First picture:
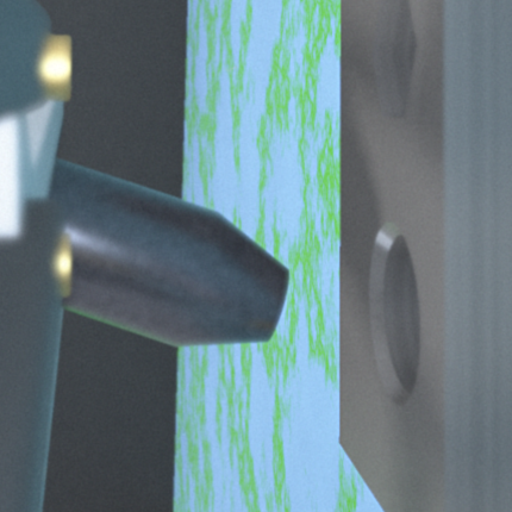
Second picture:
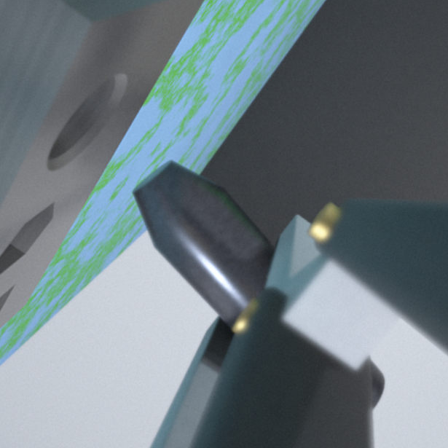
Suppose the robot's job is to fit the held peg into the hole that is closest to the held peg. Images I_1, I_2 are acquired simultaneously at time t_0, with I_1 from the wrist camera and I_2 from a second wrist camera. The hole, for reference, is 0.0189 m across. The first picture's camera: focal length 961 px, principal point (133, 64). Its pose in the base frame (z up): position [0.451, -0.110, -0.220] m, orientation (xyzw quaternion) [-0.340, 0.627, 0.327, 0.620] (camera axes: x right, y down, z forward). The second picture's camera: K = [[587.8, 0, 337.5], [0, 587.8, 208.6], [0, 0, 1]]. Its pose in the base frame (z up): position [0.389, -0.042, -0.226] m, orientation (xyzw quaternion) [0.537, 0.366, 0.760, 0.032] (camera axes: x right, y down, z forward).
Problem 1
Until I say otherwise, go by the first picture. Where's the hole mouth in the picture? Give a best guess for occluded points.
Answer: (392, 311)
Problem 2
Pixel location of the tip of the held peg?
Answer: (276, 304)
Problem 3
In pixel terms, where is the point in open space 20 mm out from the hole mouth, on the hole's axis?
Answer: (231, 310)
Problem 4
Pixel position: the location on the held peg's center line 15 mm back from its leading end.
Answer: (160, 265)
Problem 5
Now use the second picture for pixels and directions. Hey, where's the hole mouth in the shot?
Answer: (88, 122)
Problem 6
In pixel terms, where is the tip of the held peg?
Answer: (151, 175)
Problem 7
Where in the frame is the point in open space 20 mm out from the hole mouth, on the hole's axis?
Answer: (180, 188)
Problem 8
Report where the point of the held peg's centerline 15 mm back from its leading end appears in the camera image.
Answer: (205, 235)
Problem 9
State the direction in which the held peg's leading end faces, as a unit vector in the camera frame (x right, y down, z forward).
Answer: [-0.59, -0.74, -0.32]
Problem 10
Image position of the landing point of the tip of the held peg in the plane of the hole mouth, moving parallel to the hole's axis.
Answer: (84, 127)
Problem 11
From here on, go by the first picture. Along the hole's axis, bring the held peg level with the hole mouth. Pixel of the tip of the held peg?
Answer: (394, 305)
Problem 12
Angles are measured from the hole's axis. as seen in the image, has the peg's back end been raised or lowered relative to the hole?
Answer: it's been raised.
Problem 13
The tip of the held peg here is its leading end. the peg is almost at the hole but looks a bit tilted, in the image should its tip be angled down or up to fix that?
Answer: its tip should be angled up.
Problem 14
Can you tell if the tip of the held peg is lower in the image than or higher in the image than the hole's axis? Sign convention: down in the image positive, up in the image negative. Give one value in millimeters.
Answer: -0.7
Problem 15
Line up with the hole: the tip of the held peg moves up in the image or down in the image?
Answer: down
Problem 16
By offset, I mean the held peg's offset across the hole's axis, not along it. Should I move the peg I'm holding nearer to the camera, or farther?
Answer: I should move it farther.
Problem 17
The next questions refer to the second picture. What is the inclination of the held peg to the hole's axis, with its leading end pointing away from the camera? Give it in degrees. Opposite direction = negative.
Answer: -12.4
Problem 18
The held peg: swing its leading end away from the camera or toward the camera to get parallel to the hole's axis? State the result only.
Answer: away
